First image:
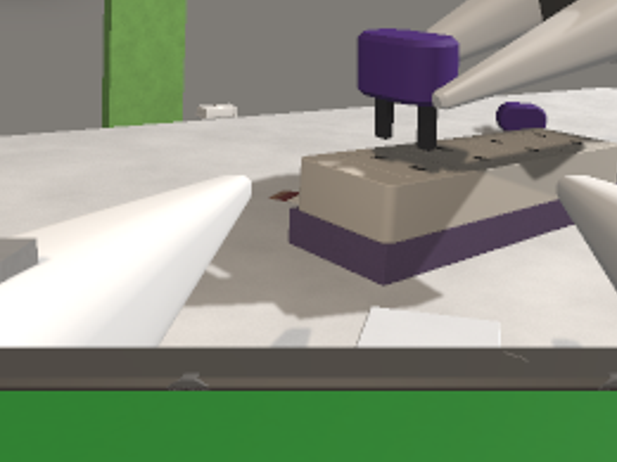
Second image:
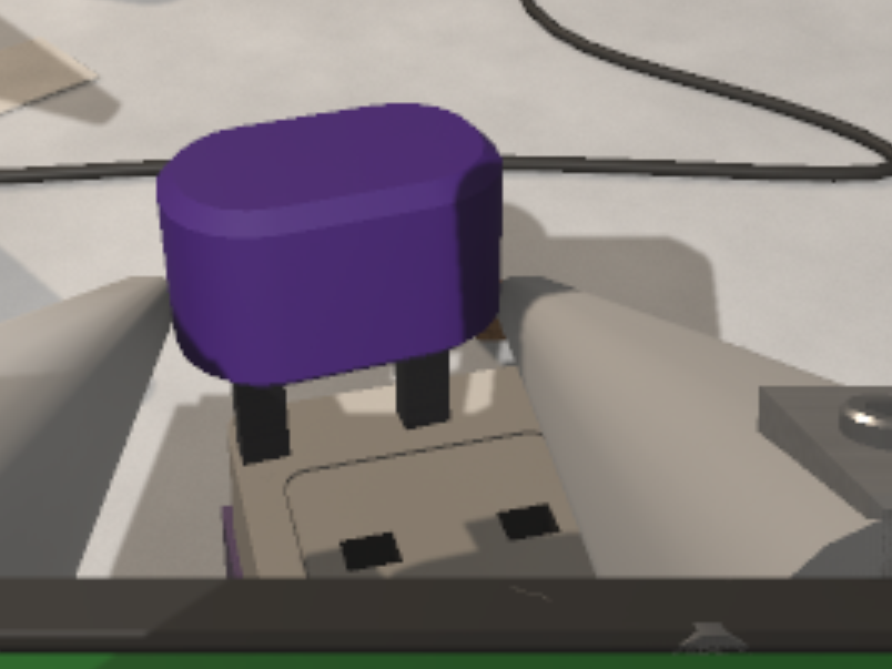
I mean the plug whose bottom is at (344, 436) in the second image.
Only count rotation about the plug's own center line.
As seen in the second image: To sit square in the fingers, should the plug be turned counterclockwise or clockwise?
Clockwise
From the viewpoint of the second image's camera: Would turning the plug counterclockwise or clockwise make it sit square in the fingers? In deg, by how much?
15.2 degrees clockwise
